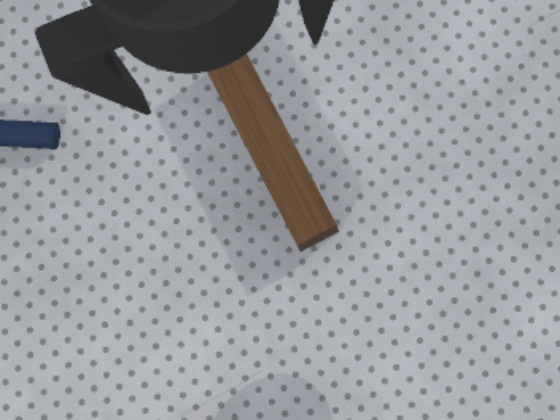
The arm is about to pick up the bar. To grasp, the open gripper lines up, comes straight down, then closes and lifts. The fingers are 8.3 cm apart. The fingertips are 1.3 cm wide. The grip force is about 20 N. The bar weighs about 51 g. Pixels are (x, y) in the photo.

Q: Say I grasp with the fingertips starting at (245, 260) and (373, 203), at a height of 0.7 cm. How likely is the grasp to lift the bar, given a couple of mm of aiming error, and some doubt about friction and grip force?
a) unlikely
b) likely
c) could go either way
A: b
